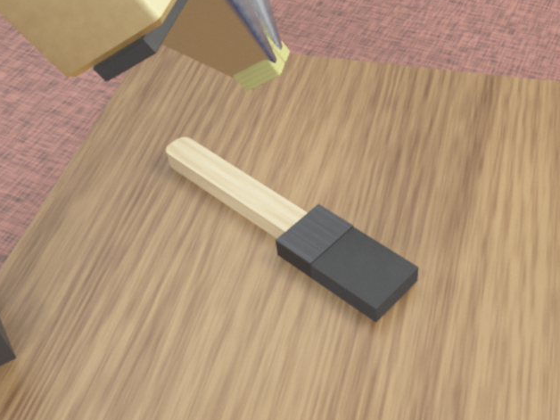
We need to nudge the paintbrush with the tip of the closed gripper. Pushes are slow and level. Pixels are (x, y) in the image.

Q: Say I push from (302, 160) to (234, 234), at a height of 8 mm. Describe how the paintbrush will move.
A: It slides, and turns counterclockwise by about 35° (seen from above).
